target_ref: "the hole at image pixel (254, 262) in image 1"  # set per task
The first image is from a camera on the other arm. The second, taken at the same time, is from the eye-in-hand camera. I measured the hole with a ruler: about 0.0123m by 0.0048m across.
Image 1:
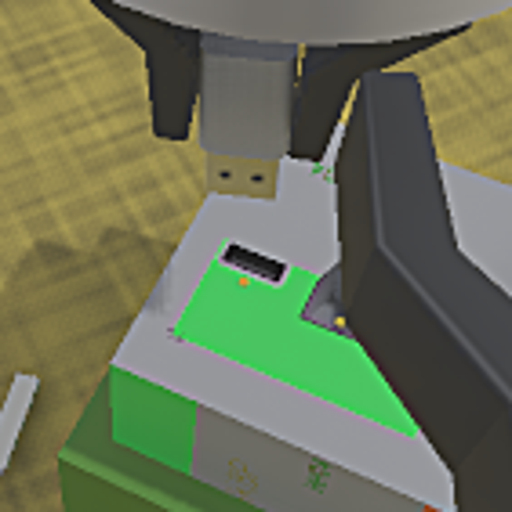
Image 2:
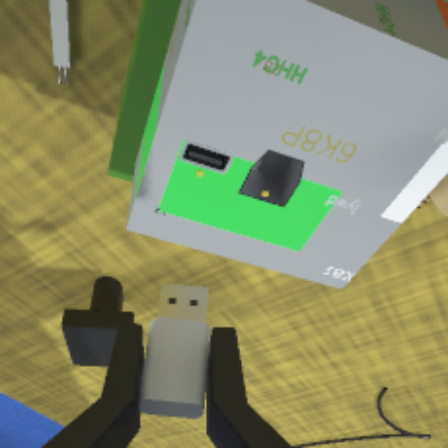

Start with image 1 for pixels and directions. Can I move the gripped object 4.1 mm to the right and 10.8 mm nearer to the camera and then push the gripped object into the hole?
Not yet. That move goes the wrong way. Tilt the gripped object's back end 2 deg to the right, pivoting on its tip. Turn it 16 deg clockwise, as seen from its back end. Shift the gripped object 4.1 mm to the right and 10.8 mm further from the camera. Then guide it straight in.
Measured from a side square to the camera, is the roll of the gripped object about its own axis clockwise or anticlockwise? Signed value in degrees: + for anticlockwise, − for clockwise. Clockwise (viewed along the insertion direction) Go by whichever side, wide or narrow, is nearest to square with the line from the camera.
-5
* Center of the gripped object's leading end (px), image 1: (241, 186)
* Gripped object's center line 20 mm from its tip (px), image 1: (246, 108)
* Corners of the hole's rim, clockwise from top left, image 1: (230, 242), (287, 265), (278, 283), (221, 260)
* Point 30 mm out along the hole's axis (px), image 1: (267, 171)
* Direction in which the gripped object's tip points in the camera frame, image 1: [0.04, 0.60, 0.80]
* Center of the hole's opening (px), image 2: (206, 157)
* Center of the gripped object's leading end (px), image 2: (184, 290)
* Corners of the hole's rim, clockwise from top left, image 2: (188, 142), (230, 156), (223, 171), (182, 158)
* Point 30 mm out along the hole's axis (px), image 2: (203, 234)
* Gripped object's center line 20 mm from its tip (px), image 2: (177, 354)
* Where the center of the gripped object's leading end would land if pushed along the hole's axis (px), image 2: (190, 189)
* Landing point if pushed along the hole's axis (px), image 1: (227, 305)
